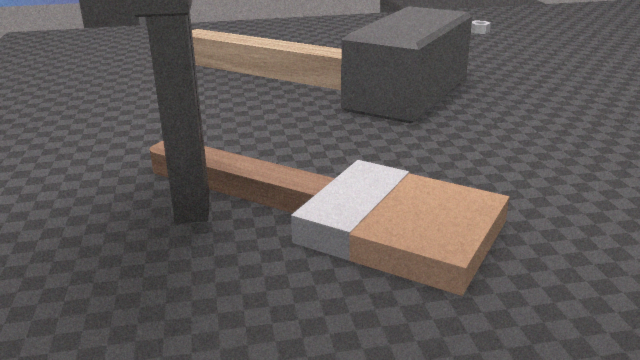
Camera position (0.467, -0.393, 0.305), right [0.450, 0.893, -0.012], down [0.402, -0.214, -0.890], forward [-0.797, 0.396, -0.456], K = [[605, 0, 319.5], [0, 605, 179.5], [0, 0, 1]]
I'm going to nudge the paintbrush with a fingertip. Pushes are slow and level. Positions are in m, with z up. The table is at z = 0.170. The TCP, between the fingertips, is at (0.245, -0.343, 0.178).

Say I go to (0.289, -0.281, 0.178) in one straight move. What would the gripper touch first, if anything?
The paintbrush
